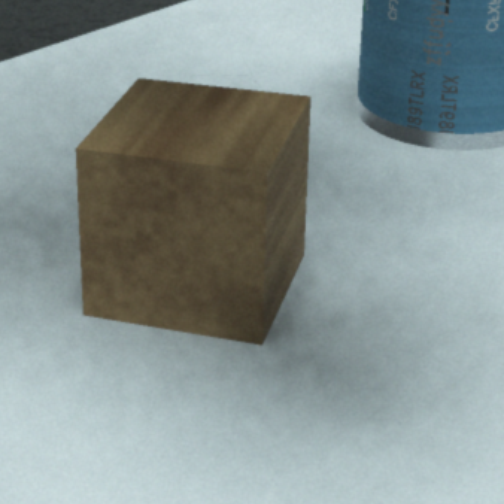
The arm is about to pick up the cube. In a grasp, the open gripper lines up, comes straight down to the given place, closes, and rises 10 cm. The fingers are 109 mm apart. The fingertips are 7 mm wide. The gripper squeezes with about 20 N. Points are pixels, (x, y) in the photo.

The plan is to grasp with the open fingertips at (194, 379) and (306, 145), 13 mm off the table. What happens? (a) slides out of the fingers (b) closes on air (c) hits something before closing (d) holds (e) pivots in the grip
d
